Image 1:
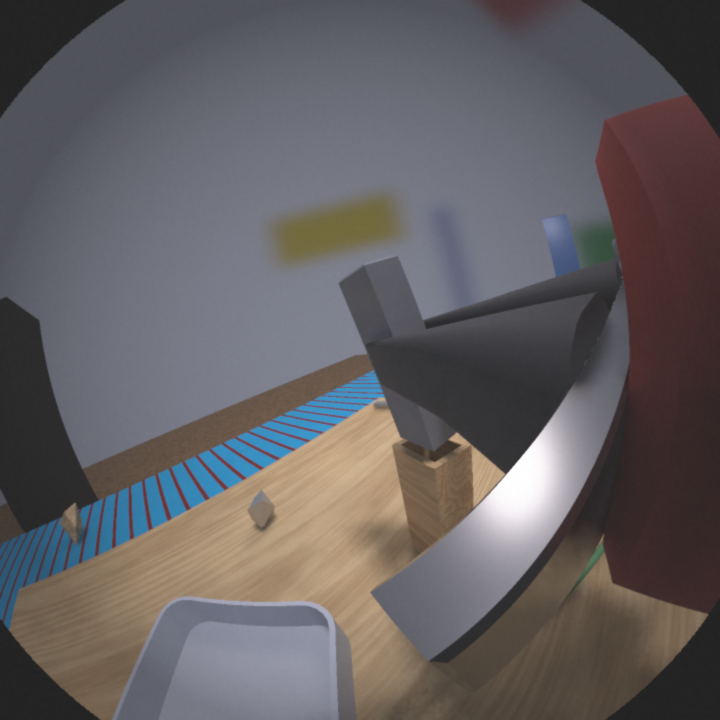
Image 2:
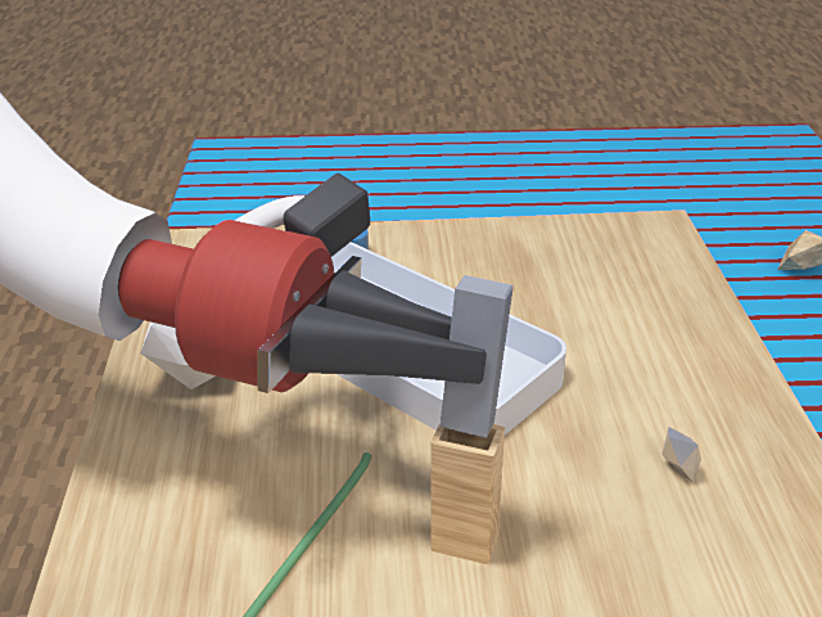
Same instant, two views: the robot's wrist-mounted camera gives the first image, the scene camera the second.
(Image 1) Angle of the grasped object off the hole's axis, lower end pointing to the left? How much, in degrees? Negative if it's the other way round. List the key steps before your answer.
Lower end at (428, 436)
50 mm back along its center line: (390, 328)
If it were straight, that would be at (407, 323)
The difference has a component of 18.1 px to the left
At about 2.55 px/mm, that's 18.1 / 2.55 = 7.1 mm
Its back end leans asin(7.1 / 50) = 8° that way, so its lower end points to the right
=> -8
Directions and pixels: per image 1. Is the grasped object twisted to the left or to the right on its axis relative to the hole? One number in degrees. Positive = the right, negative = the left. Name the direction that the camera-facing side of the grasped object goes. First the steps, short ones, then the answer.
Across its lower end, its midline runs from (417, 444) to (438, 428)
Matched to the hole, that would run from (417, 444) to (438, 428)
So it's rolled about 0°
=> 0
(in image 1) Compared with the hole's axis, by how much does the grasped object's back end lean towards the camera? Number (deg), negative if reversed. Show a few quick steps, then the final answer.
If it were straight, the grasped object would be seen about 62° from end-on
It's seen about 59° from end-on
Its back end leans 62 - 59 = 3° nearer to the camera, so its lower end points further from the camera
=> 3
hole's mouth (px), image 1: (430, 445)
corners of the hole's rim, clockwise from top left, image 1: (400, 444), (425, 431), (461, 444), (434, 462)
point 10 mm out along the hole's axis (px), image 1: (427, 425)
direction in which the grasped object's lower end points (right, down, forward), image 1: [0.38, 0.90, 0.20]
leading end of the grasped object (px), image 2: (467, 425)
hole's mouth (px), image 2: (468, 434)
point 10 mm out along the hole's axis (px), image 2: (468, 419)
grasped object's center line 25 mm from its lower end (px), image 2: (472, 381)
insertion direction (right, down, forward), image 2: [0.01, 0.83, 0.56]
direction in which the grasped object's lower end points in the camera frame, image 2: [-0.08, 0.89, 0.46]
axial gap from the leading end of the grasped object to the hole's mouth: 5.1 mm
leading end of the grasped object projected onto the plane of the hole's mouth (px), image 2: (466, 433)
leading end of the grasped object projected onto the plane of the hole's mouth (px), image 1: (430, 446)
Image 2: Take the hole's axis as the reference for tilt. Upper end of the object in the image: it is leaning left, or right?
right
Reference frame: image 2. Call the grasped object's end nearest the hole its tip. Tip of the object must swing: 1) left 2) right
2
